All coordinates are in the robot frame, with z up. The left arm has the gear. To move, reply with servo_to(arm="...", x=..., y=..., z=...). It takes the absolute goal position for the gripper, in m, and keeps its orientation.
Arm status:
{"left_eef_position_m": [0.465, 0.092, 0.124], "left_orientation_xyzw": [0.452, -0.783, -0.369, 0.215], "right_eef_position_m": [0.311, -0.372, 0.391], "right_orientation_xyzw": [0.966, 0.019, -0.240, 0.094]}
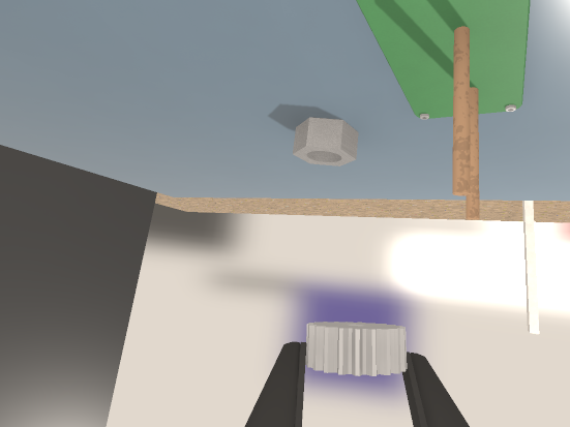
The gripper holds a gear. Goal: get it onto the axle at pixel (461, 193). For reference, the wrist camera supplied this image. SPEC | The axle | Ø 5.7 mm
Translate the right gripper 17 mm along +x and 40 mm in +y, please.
servo_to(arm="right", x=0.328, y=-0.332, z=0.391)
